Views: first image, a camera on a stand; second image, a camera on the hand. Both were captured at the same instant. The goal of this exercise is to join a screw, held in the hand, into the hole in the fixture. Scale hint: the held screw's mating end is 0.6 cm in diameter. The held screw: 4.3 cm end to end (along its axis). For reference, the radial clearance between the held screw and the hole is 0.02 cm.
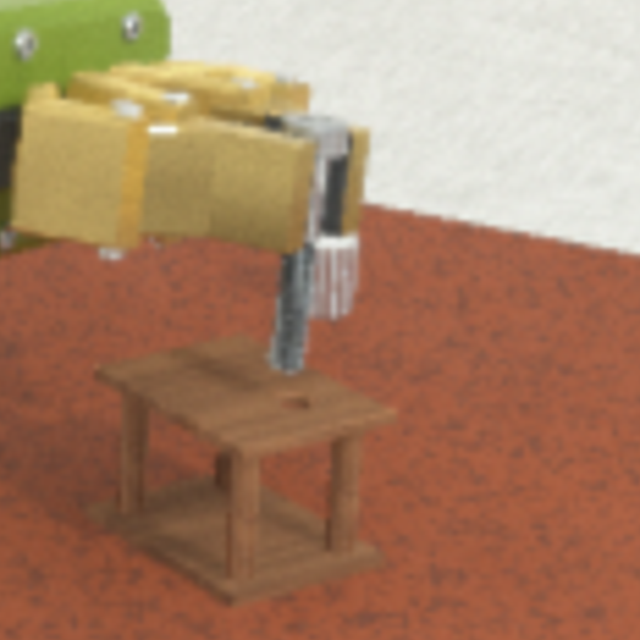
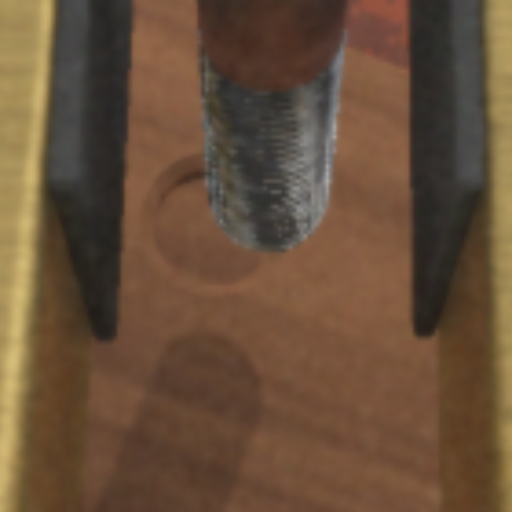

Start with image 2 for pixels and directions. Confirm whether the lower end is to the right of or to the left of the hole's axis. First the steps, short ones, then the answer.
Lower end at (268, 197), hole at (215, 222)
Gap along the axis ≈ 6.4 mm
Pushed straight in, it lands at (252, 234)
Its miss has a component of 39.0 px to the right
Scale that way ≈ 19.03 px/mm
Offset = 39.0 / 19.03 = 2.0 mm
So: right

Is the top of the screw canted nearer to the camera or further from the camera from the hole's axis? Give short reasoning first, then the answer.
Lower end at (268, 197)
20 mm back along its center line: (271, 47)
If it were straight, that would be at (331, 47)
The difference has a component of 20.5 px nearer to the camera
At about 22.35 px/mm, that's 20.5 / 22.35 = 0.9 mm
Its top leans asin(0.9 / 20) = 3° that way, so its lower end points further from the camera
So: nearer

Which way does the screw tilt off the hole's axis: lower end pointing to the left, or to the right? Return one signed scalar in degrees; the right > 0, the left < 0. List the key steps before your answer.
Lower end at (268, 197)
20 mm back along its center line: (271, 47)
If it were straight, that would be at (331, 47)
The difference has a component of 56.1 px to the left
At about 24.37 px/mm, that's 56.1 / 24.37 = 2.3 mm
Its top leans asin(2.3 / 20) = 7° that way, so its lower end points to the right
So: 7
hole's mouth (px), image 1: (291, 399)
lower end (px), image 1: (285, 367)
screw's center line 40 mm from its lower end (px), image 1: (313, 137)
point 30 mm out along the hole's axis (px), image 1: (302, 234)
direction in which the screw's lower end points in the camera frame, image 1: [-0.08, 0.97, 0.22]
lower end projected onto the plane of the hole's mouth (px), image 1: (282, 402)

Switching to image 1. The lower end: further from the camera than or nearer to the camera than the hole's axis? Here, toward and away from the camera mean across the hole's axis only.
nearer

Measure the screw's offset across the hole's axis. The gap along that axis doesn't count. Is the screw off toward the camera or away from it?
toward
